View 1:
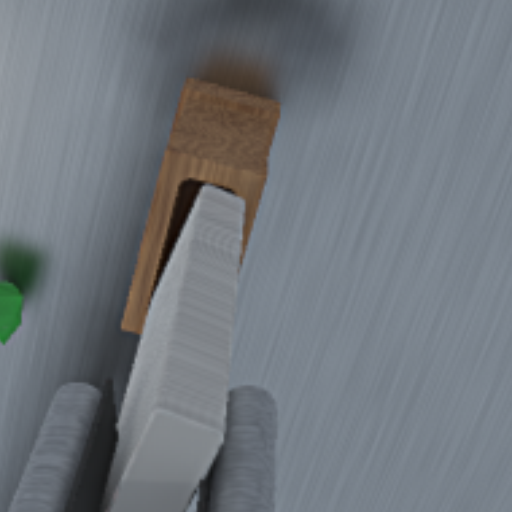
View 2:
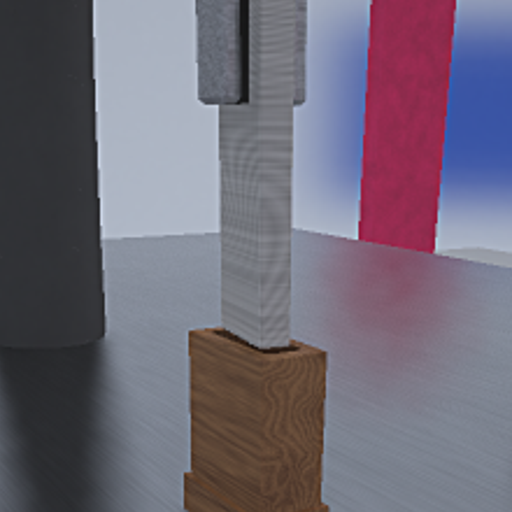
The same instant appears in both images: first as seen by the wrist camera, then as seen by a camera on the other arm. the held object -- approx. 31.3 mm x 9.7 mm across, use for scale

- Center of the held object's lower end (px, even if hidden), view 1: (196, 254)
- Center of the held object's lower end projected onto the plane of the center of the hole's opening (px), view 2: (254, 341)
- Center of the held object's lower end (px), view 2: (254, 336)
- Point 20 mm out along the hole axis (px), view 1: (181, 295)
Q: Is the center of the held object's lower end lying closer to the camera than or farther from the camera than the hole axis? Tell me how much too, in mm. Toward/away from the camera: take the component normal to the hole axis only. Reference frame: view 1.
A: Closer, 1.4 mm
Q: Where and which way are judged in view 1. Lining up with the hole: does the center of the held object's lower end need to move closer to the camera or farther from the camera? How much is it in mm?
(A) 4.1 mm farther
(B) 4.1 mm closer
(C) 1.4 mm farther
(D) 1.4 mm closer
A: C
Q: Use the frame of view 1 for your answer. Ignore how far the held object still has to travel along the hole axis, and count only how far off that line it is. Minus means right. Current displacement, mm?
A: -1.1 mm
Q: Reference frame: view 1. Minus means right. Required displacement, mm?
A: 1.1 mm
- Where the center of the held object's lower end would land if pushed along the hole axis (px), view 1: (197, 251)
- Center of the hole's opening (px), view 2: (254, 340)
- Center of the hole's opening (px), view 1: (191, 256)
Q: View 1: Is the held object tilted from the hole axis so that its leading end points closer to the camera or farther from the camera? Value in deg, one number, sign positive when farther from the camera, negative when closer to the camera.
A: 0
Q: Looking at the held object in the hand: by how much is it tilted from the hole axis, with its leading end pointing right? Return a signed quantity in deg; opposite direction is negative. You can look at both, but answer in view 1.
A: -1
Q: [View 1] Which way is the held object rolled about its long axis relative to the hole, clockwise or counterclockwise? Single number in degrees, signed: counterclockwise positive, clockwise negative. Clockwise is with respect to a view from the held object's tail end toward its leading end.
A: -9
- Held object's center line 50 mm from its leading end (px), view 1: (173, 369)
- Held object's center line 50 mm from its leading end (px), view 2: (254, 156)
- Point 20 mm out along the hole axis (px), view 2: (255, 271)
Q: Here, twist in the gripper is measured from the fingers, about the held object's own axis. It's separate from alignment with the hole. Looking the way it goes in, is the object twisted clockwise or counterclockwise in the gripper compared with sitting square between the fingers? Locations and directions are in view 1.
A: It's twisted clockwise in the gripper.
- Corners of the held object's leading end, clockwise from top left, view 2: (222, 328), (248, 325), (288, 346), (260, 349)
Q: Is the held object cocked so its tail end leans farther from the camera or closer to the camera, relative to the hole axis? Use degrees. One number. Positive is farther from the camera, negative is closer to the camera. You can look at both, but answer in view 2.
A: 0
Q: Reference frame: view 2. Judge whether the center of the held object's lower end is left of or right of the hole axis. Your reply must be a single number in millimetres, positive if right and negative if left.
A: -0.2
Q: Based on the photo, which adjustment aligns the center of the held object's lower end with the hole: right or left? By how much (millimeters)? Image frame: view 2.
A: Right, 0.2 mm
